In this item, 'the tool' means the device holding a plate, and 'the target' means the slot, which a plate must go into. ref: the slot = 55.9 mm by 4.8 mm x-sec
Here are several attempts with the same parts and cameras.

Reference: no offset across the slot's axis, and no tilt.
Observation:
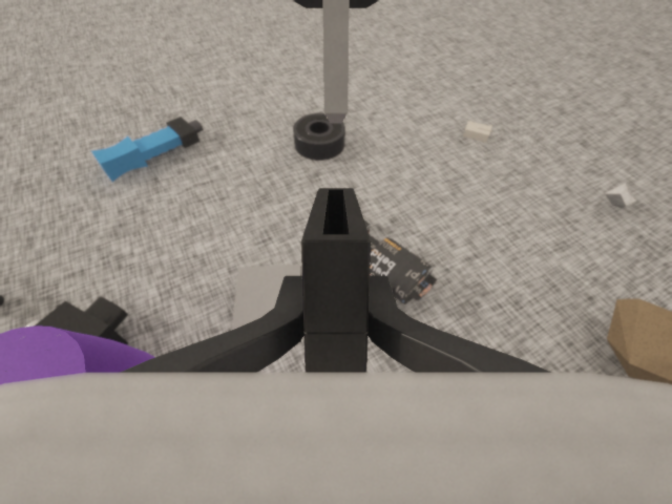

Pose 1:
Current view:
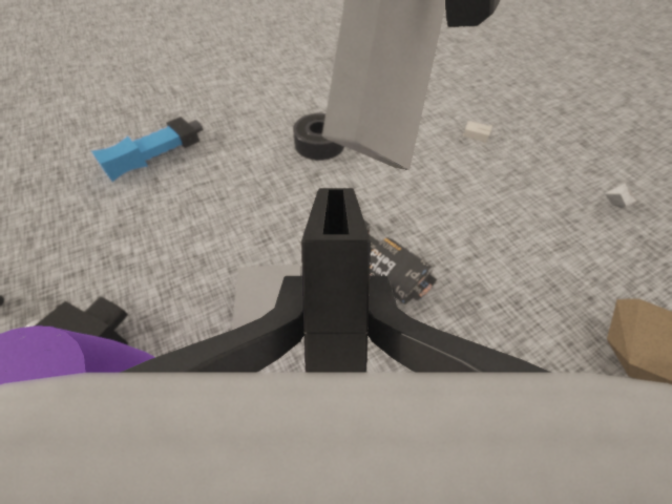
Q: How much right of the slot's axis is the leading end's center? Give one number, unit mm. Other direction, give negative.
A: 9.8
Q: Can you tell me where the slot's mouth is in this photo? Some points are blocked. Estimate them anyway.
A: (336, 205)

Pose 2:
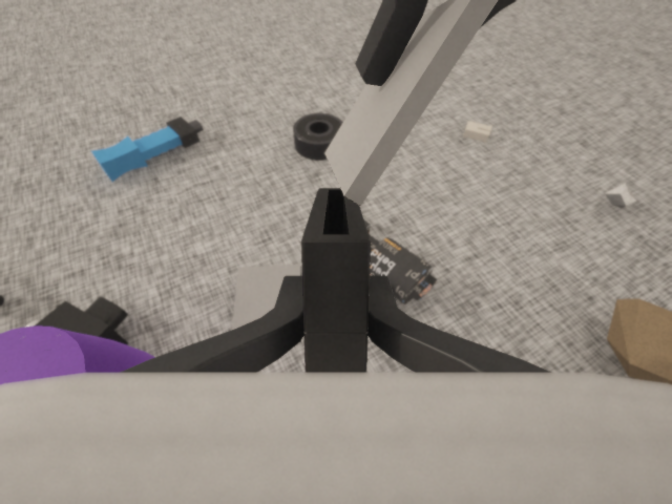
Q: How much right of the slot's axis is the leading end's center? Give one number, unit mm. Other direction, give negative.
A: 0.5
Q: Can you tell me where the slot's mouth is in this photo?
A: (336, 205)

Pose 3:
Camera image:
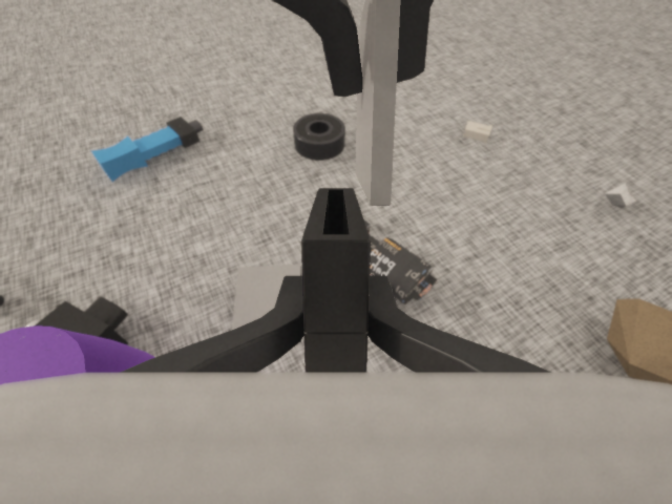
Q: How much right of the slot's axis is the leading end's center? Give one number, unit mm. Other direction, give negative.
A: 8.3
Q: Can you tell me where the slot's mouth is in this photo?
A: (336, 205)

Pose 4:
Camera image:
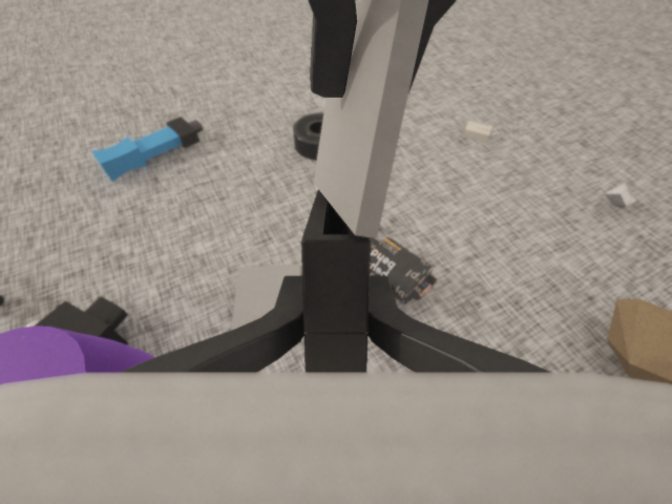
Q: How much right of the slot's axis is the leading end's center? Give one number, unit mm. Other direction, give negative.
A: 0.0
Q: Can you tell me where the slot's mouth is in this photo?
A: (336, 205)

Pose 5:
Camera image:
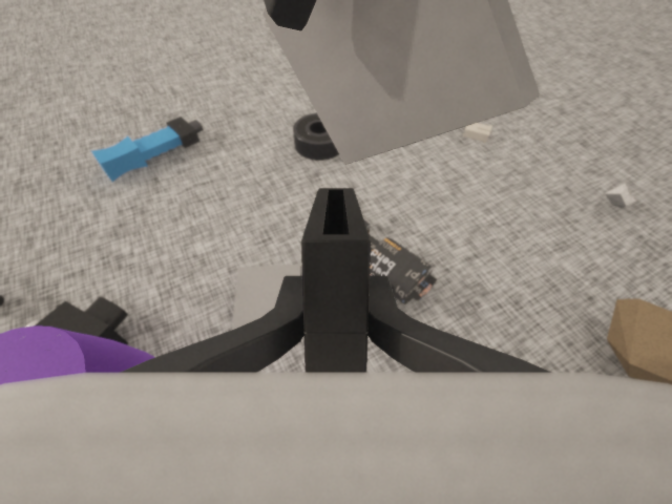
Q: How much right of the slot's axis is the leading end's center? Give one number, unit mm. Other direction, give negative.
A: 17.6
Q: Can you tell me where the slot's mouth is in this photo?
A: (336, 205)

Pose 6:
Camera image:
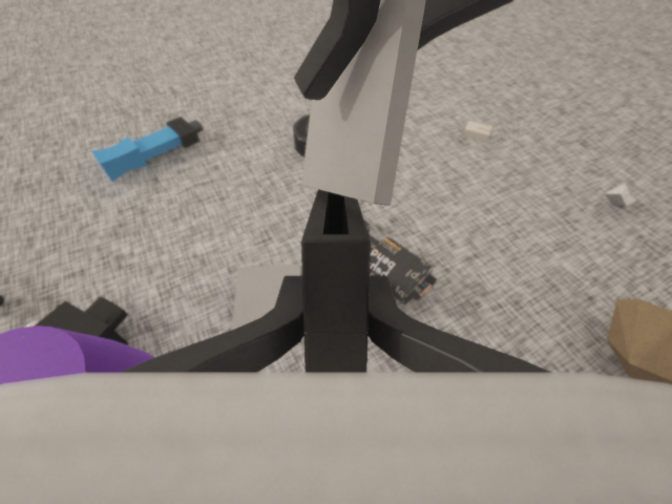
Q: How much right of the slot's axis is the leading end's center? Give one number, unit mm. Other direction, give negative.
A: -0.2
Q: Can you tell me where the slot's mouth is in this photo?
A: (336, 205)
